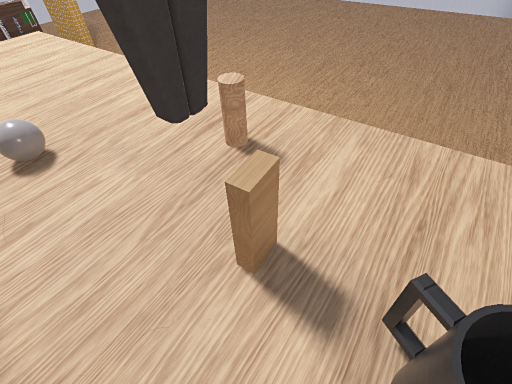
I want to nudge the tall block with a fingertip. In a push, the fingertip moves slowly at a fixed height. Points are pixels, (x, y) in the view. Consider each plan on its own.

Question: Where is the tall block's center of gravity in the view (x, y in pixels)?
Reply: (255, 217)

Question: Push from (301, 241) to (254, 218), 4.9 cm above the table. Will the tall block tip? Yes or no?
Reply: Yes

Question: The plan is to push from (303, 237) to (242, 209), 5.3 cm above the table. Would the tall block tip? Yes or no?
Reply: Yes
